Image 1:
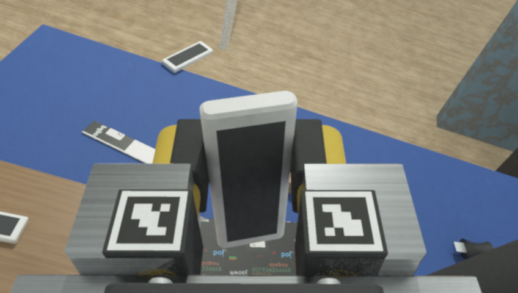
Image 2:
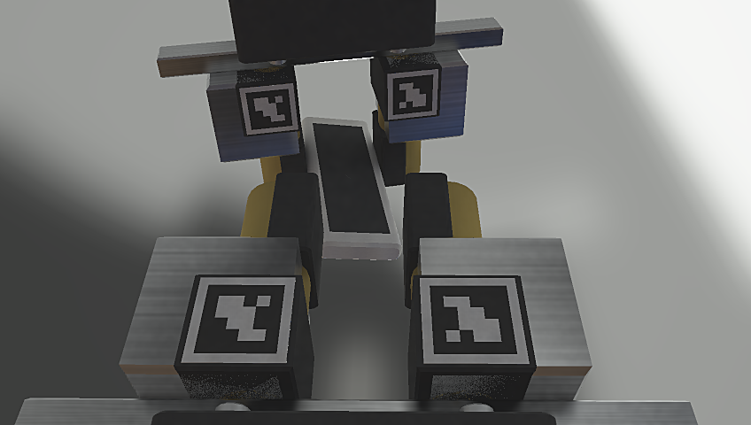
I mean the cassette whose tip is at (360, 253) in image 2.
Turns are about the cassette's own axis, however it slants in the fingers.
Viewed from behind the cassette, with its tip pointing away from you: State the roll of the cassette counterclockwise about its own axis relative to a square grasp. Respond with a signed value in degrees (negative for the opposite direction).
12
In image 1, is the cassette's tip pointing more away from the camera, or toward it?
away
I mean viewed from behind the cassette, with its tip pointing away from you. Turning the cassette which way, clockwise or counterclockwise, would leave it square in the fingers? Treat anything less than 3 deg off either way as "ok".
clockwise
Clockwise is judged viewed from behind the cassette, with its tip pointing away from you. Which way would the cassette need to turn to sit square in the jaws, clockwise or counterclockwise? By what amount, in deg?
clockwise, 12 deg
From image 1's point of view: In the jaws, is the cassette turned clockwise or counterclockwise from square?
counterclockwise
